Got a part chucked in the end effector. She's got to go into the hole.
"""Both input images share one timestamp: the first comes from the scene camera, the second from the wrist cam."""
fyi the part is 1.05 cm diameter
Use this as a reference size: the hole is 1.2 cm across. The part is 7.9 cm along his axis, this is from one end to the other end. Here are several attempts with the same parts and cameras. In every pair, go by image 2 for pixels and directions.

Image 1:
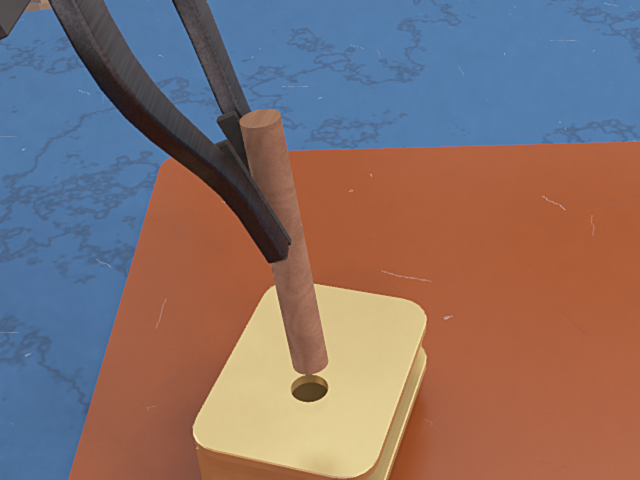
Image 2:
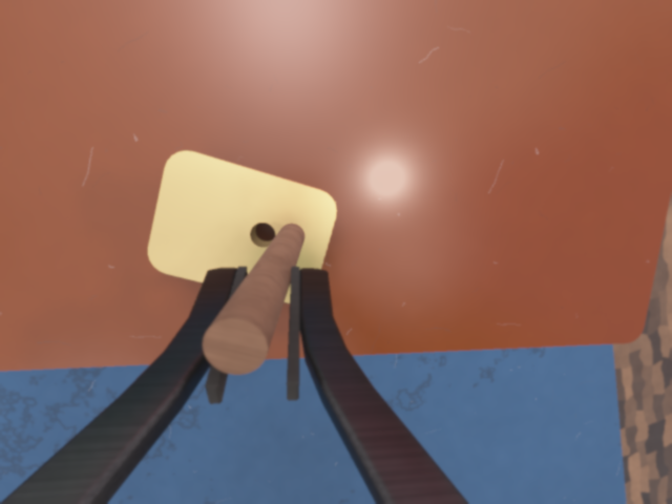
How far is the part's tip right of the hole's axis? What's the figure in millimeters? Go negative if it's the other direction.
14.3
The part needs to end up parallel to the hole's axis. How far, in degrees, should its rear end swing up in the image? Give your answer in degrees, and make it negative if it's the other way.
5.6
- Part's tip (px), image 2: (292, 236)
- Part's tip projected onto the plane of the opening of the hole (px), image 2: (293, 229)

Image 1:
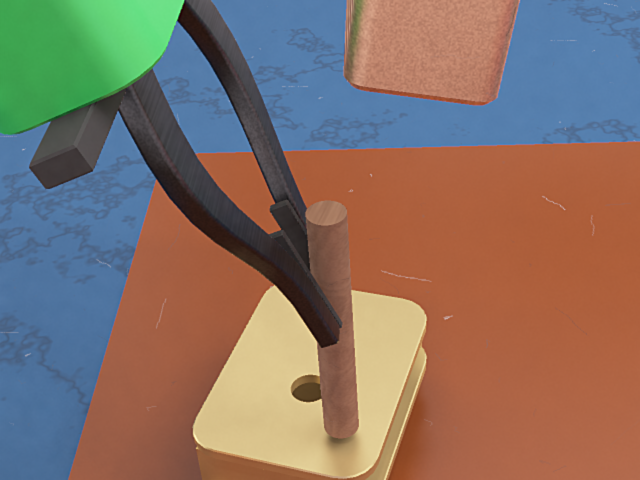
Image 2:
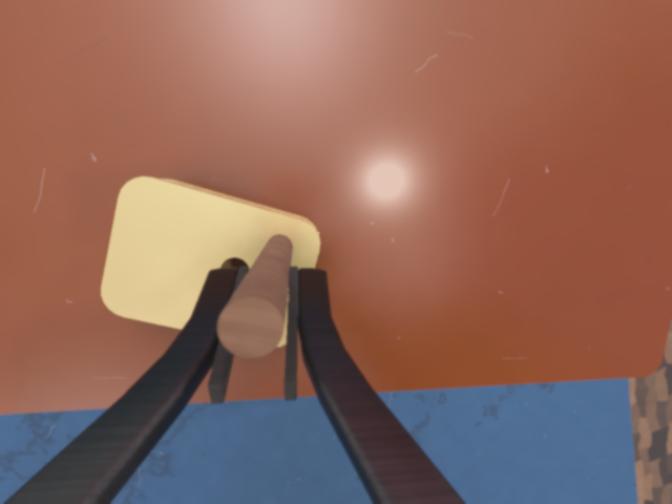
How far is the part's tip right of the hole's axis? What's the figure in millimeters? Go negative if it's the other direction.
18.8
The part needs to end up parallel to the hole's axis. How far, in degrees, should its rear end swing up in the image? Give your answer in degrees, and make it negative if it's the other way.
0.0
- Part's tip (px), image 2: (279, 247)
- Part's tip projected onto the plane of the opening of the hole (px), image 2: (280, 245)
